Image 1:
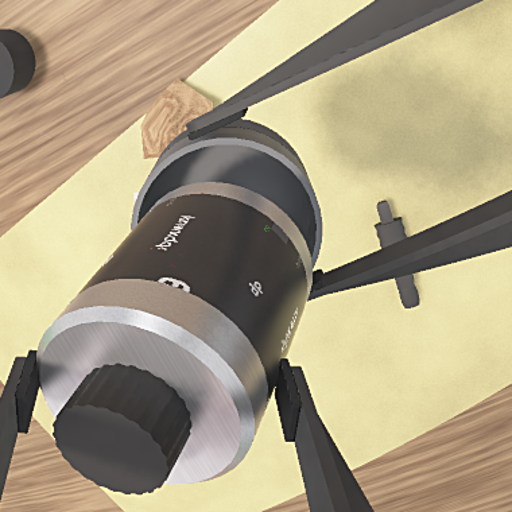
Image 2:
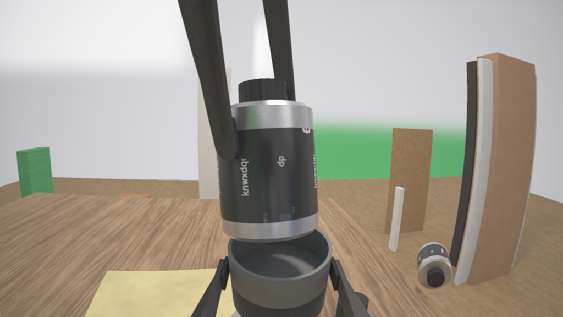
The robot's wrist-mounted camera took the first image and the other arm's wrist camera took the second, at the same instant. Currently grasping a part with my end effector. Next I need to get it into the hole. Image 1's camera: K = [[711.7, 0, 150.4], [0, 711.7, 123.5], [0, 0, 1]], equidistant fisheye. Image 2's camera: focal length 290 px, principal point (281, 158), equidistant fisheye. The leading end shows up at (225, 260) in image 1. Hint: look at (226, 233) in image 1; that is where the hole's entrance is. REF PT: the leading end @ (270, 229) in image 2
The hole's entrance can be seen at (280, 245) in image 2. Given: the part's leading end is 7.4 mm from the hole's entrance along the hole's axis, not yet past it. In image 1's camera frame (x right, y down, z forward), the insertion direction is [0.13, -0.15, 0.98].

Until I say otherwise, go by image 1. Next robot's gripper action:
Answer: Tilt the part's tail end 14.7 degrees right and 13.4 degrees closer to the camera, pivoting on its leading end. Shift the part 5.0 mm closer to the camera. Then slide it straight in.
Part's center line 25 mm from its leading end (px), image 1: (192, 316)
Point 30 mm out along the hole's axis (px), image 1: (223, 273)
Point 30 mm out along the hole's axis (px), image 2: (281, 189)
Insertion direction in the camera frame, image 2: [-0.02, 0.94, 0.34]
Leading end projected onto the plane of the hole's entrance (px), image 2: (270, 242)
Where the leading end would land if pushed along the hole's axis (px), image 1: (225, 251)
